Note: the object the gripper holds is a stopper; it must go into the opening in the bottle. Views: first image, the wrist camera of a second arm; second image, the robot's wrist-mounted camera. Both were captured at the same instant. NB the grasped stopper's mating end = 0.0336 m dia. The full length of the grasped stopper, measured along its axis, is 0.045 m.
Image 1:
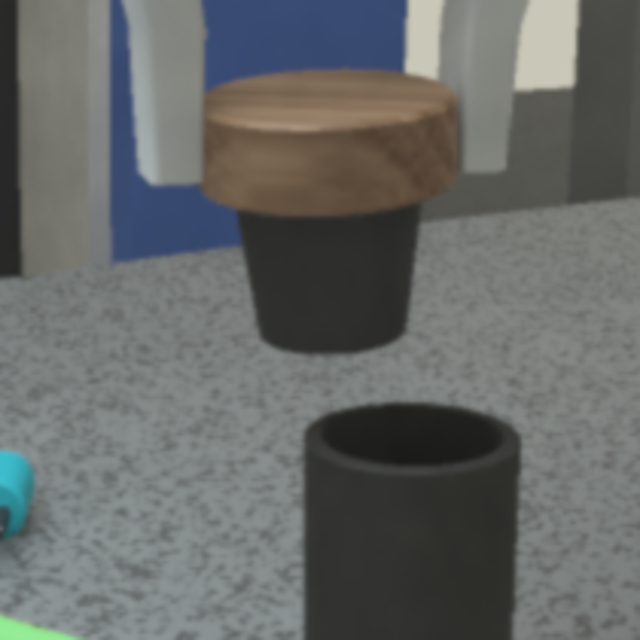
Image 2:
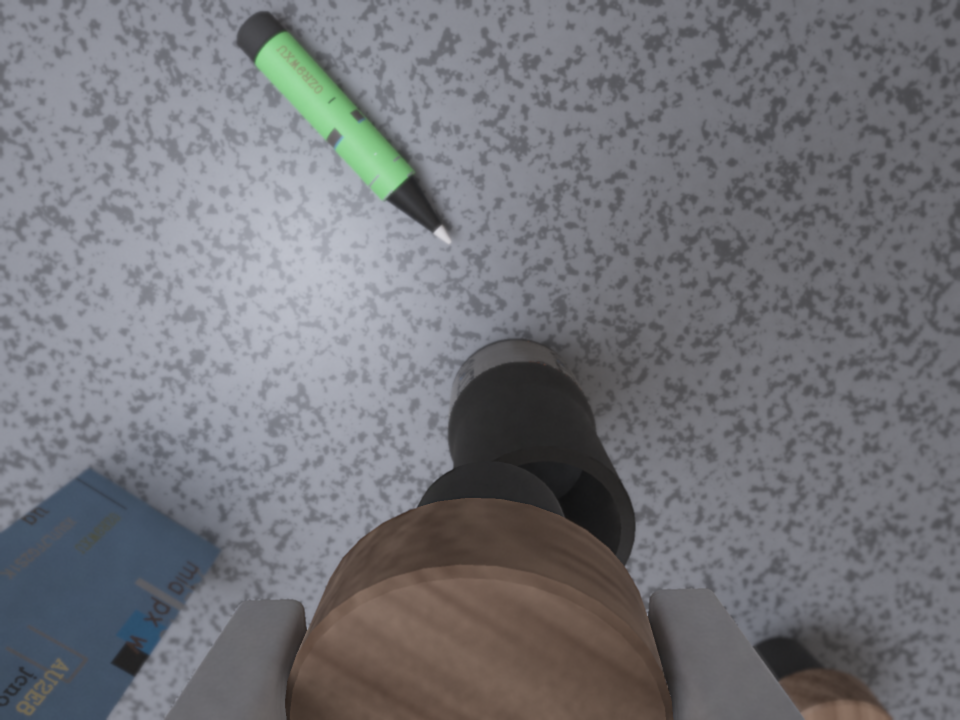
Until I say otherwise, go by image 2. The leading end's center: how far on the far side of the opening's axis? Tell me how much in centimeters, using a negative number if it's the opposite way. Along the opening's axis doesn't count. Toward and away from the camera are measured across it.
-1.33
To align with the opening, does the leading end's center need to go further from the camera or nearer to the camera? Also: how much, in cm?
1.33 cm further
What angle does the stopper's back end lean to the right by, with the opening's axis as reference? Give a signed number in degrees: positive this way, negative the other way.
-4.3
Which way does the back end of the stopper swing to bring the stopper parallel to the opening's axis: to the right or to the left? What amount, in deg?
4.3 degrees right
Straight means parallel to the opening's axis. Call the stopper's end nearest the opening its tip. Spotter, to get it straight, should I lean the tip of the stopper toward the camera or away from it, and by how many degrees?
Away from the camera, 2.7°
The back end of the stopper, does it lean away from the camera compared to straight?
Yes
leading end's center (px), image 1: (332,329)
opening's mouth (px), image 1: (412,435)
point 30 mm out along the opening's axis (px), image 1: (416,277)
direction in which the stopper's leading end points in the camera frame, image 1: [-0.02, 0.91, 0.40]
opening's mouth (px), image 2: (543,533)
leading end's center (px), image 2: (489,528)
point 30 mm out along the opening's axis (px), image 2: (562,623)
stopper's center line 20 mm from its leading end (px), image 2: (484,599)
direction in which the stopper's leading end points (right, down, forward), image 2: [0.05, -0.32, 0.95]
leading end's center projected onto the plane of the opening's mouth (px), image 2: (486,485)
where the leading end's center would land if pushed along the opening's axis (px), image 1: (331,421)
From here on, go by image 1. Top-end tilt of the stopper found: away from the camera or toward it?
The top end is tilted 4.3° toward the camera.
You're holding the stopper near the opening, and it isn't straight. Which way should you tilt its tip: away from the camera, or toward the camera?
toward
